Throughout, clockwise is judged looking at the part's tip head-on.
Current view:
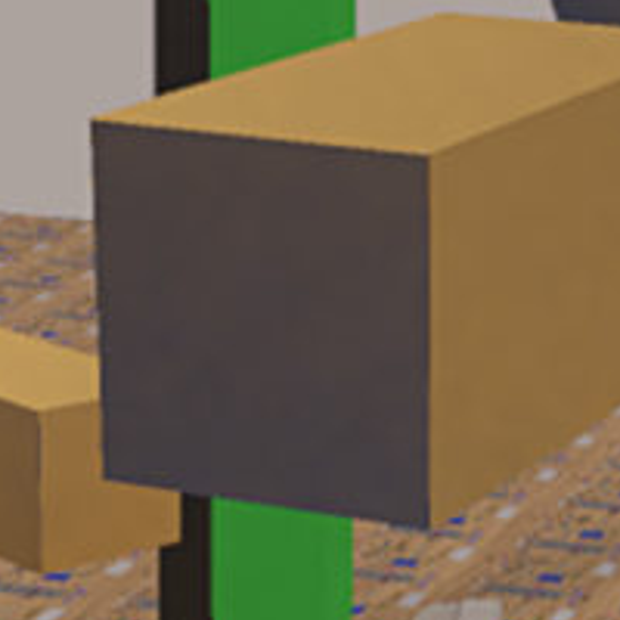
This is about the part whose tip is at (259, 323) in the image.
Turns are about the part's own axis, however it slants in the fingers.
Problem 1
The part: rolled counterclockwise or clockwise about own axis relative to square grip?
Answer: Clockwise
